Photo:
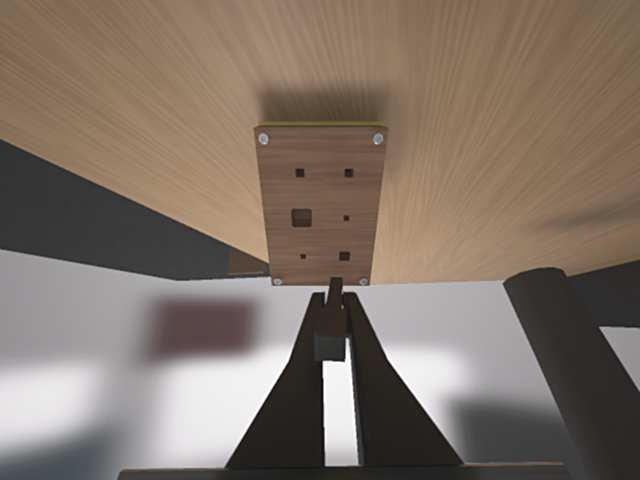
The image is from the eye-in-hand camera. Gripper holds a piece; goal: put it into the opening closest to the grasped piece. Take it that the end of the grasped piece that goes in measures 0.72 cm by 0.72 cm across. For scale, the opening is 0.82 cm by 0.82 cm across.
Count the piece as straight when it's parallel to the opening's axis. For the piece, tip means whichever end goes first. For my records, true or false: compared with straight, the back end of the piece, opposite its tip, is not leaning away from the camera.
True

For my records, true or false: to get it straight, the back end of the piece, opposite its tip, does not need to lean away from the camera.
False

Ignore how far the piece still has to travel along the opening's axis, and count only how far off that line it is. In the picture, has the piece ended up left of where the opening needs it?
Yes

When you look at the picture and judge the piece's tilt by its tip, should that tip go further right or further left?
The tip should go further left.

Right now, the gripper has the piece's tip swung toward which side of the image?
Right

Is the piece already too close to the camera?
Yes
